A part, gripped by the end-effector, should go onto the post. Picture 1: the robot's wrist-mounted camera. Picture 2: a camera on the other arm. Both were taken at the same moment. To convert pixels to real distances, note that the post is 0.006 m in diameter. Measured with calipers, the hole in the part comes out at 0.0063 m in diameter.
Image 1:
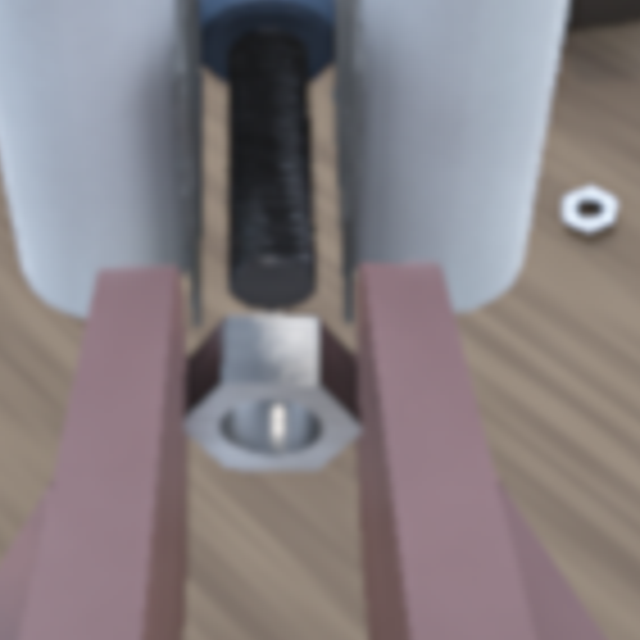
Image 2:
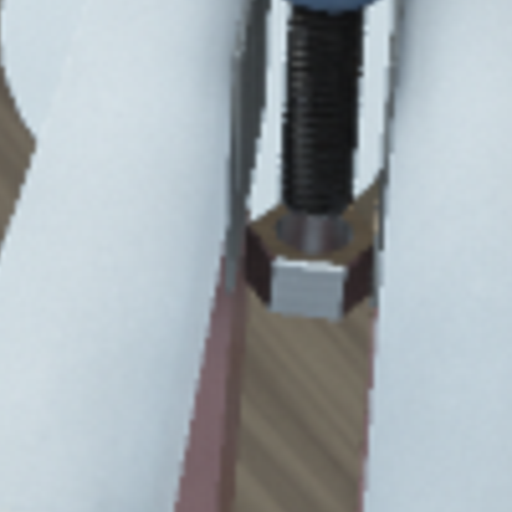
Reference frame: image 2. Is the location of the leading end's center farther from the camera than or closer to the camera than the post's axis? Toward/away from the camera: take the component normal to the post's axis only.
farther
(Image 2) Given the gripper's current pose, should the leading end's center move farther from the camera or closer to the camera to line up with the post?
closer
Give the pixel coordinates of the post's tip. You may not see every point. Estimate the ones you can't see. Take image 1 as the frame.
x=272, y=288
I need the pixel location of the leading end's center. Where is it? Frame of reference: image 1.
x=273, y=357
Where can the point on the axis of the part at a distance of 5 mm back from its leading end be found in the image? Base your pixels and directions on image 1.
x=271, y=427
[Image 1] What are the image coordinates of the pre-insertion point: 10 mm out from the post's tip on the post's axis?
x=275, y=428
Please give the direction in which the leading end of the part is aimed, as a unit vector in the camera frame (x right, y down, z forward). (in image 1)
[0.05, -0.74, 0.67]
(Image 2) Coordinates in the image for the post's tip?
x=315, y=199
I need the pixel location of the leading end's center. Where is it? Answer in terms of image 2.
x=314, y=231
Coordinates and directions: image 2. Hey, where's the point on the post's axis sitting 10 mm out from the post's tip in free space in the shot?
x=310, y=298
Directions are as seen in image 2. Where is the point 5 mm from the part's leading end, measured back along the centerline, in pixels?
x=308, y=280
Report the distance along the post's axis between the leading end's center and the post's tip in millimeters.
4.1 mm
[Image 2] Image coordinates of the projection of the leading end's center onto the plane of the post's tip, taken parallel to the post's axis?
x=316, y=189
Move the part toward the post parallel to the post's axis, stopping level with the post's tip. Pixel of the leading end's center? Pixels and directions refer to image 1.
x=272, y=301
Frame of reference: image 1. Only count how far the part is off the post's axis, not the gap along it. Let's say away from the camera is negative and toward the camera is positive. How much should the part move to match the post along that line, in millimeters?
+1.4 mm
